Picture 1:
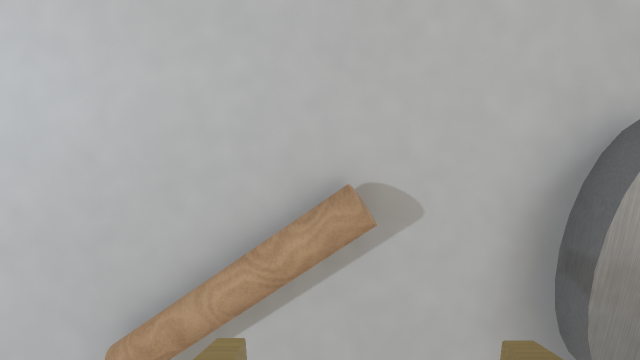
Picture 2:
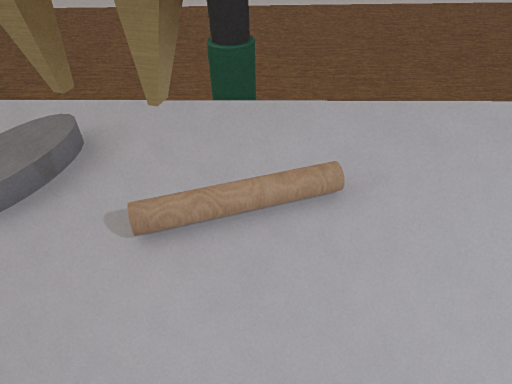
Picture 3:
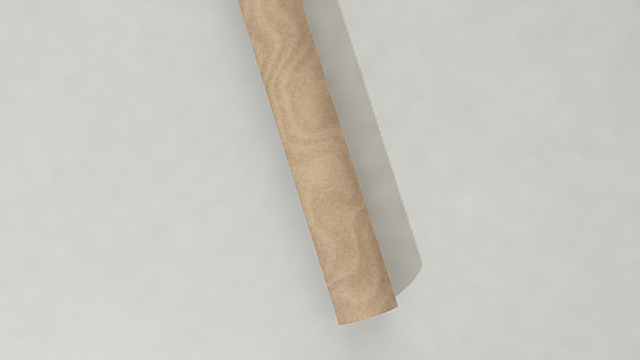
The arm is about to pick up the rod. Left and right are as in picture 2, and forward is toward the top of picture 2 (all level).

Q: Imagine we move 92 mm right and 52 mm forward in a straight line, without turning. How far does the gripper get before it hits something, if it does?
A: All the way
